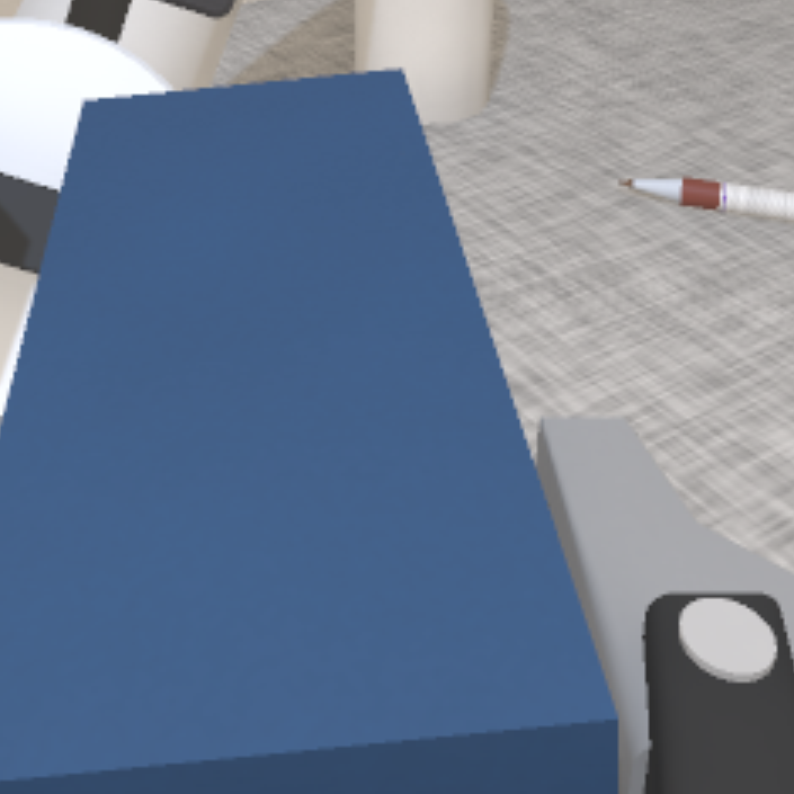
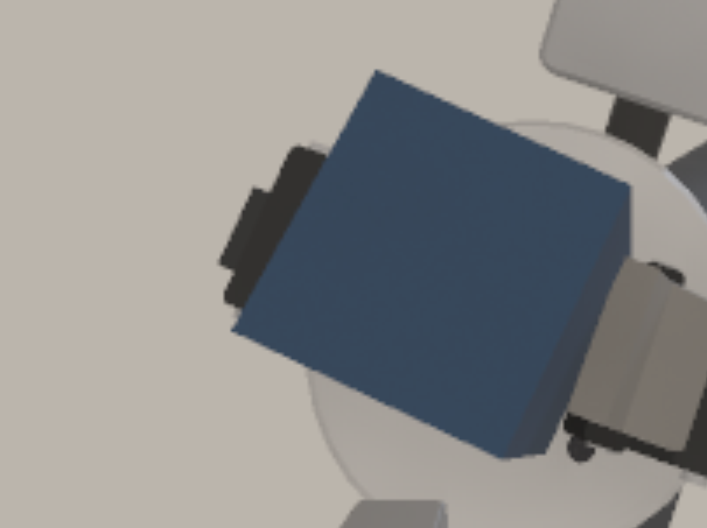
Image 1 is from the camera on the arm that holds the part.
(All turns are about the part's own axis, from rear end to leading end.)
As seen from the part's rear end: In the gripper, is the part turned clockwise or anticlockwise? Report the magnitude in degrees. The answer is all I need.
anticlockwise, 5°
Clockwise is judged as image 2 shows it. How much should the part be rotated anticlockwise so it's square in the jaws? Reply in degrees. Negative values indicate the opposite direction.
5
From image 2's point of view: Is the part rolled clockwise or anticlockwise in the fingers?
clockwise
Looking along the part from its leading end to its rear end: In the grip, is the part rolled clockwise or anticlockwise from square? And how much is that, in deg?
clockwise, 5°
